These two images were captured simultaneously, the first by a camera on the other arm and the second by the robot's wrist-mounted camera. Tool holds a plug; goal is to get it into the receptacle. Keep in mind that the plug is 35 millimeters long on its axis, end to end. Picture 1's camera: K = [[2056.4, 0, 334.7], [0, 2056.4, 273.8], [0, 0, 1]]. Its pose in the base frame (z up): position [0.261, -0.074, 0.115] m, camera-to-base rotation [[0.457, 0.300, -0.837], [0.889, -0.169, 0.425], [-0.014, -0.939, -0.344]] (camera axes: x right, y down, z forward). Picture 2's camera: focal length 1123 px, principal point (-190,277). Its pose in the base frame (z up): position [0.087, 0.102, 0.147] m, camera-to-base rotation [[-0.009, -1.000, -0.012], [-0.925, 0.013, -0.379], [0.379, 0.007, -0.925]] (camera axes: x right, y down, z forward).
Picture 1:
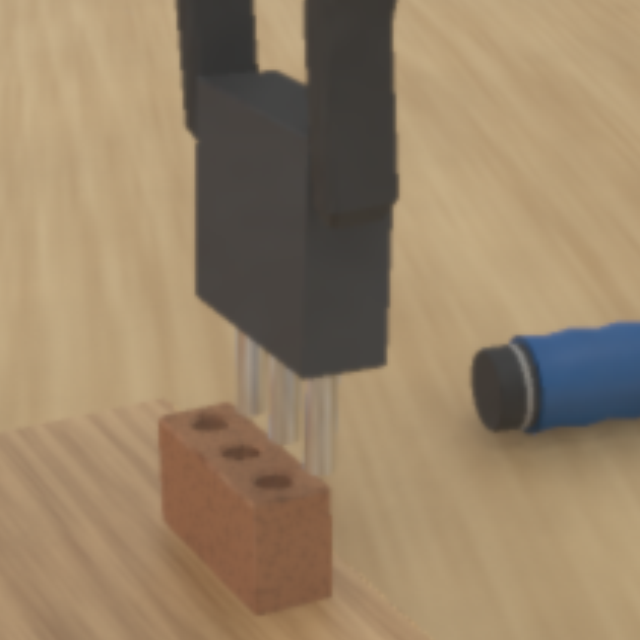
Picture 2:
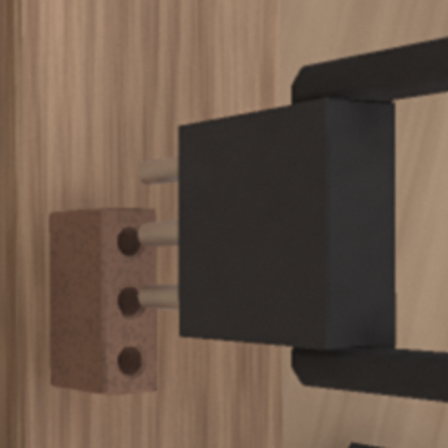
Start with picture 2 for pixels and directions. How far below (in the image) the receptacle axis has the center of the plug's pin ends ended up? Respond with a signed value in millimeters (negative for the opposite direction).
-8.8
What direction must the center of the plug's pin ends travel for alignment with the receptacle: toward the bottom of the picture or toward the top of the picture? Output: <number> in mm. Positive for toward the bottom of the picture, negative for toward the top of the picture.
8.8
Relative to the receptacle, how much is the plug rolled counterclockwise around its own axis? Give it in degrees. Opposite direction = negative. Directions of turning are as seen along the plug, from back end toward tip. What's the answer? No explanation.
0
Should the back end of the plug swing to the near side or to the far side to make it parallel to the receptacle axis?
Far side
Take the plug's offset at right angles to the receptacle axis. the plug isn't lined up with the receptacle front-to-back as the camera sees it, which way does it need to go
back, away from the camera
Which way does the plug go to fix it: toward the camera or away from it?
Away from the camera, 1.0 mm.
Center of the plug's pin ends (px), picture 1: (284,438)
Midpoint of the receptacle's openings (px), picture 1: (241,449)
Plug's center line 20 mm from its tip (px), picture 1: (288,250)
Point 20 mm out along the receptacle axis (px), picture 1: (235,270)
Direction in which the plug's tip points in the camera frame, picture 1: [-0.03, 0.95, 0.32]
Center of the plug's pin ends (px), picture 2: (148,234)
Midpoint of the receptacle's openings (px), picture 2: (131,301)
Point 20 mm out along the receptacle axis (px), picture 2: (241,305)
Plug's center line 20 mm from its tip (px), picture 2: (258,229)
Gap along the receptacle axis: 4.6 mm
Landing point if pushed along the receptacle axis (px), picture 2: (125,235)
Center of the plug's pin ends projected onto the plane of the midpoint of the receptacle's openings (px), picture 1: (285,479)
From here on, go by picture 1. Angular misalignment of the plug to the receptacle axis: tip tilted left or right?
Left
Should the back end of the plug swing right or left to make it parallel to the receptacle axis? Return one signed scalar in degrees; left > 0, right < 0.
2
